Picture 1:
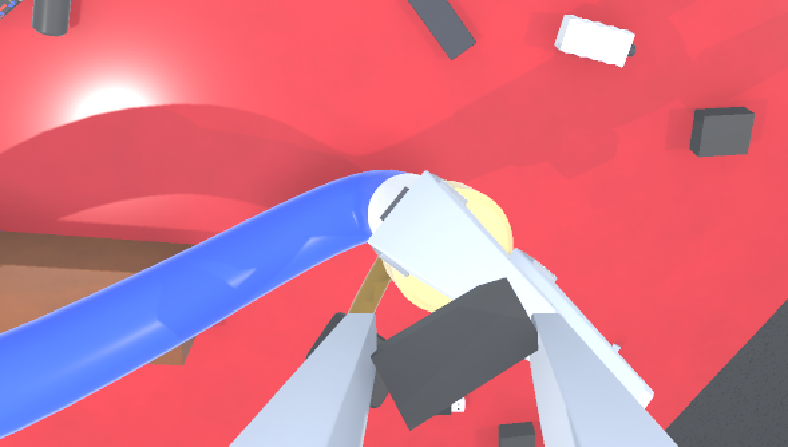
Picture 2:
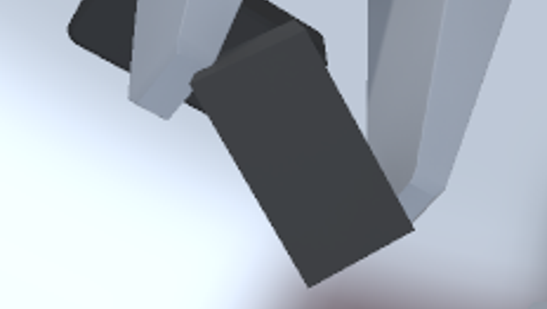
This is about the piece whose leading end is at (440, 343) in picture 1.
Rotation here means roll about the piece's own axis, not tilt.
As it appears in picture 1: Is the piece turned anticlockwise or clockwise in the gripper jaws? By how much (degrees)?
30.1 degrees anticlockwise

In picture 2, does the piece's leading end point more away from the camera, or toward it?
Toward

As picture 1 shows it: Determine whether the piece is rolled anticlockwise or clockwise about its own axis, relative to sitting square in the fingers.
Anticlockwise
